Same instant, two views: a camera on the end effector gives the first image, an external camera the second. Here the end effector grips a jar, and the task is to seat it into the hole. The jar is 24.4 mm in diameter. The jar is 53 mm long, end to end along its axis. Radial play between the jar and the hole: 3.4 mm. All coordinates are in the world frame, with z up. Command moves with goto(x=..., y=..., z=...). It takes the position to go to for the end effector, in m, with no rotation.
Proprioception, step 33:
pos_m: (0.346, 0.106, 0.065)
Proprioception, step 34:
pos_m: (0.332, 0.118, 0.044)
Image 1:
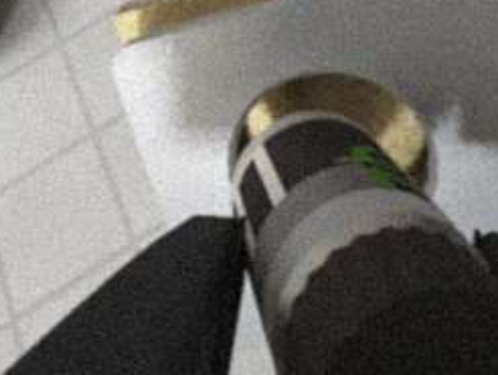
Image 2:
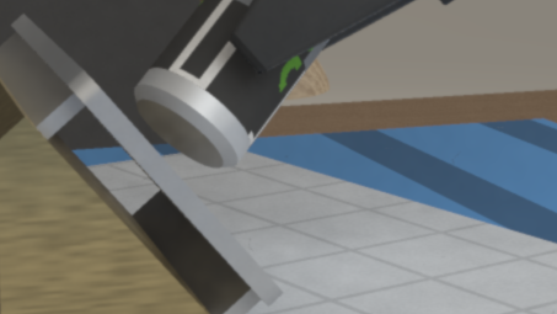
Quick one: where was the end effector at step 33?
(0.346, 0.106, 0.065)
